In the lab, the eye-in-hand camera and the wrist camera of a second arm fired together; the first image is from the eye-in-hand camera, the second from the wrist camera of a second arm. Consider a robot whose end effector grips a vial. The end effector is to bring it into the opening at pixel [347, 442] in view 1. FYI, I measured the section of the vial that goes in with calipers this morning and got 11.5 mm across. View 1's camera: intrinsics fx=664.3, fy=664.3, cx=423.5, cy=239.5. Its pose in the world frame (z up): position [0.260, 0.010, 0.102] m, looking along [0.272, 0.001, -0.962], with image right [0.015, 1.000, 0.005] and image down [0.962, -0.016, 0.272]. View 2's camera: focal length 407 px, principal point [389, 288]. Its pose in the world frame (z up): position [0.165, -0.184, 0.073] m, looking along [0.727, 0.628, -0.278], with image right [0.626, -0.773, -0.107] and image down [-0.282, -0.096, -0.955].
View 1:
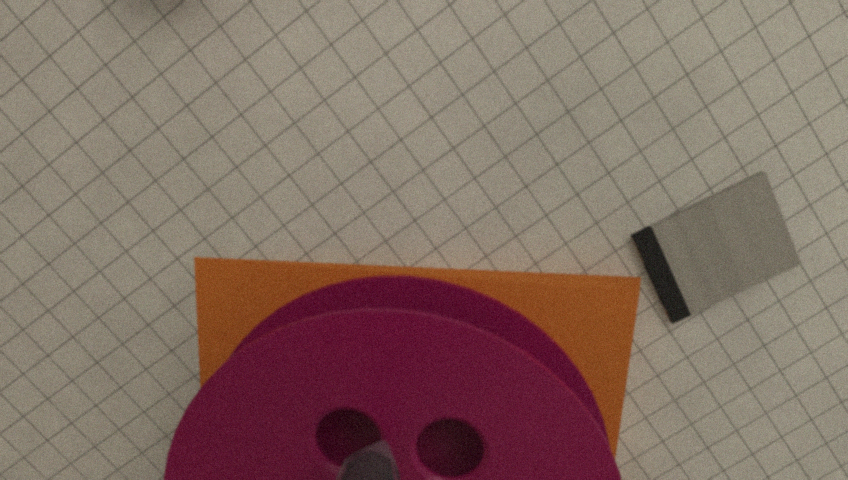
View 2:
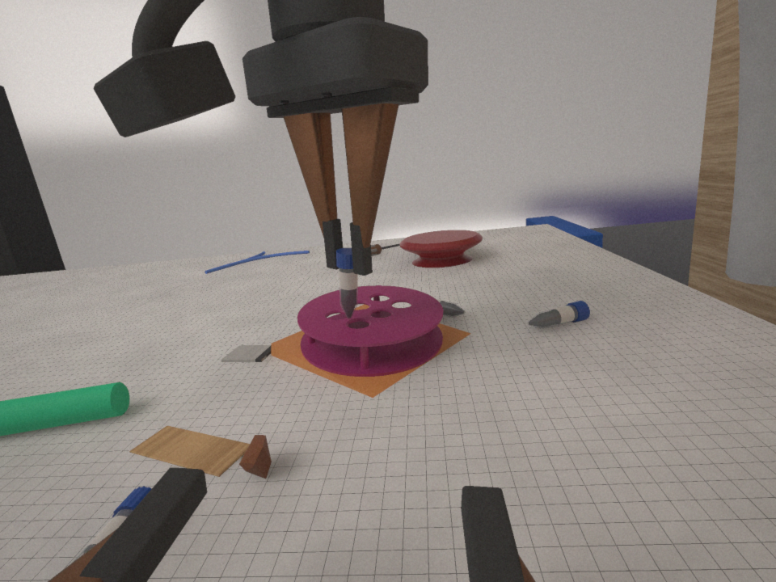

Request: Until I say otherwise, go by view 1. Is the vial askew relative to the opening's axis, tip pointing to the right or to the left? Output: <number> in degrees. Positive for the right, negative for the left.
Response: 4

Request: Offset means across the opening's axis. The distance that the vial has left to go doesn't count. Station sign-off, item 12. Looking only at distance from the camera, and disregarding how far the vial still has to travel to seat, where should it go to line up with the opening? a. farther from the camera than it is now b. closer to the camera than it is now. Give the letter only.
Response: a
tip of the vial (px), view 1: [382, 446]
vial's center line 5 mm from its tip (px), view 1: [377, 460]
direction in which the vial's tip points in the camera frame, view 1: [0.17, -0.26, 0.95]
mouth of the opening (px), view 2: [358, 323]
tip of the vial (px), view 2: [349, 318]
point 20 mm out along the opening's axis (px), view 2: [356, 294]
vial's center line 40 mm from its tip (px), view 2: [348, 260]
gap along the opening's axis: 1.8 mm
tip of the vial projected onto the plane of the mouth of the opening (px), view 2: [349, 320]
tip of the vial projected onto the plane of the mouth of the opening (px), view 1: [384, 441]
